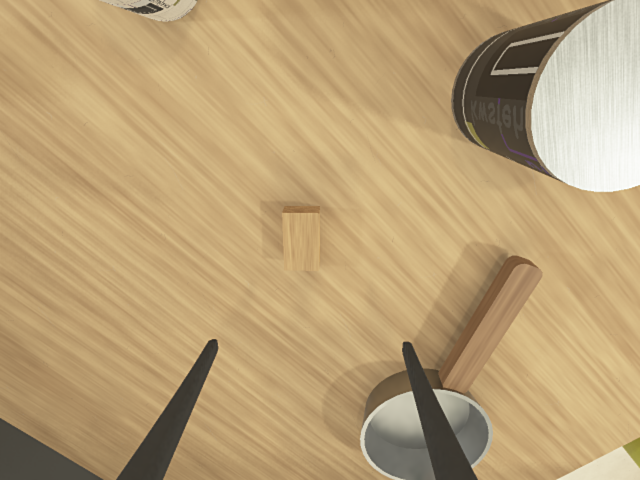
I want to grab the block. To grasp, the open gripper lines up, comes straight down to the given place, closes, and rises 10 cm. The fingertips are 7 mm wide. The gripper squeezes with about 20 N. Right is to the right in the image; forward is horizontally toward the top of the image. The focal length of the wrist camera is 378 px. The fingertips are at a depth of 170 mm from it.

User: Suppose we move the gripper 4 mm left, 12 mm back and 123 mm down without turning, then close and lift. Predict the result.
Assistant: It's held firmly, and lifts cleanly.

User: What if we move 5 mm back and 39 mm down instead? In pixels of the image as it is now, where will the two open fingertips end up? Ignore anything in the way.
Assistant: (238, 306) and (389, 308)

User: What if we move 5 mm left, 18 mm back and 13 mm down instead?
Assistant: (218, 357) and (384, 359)
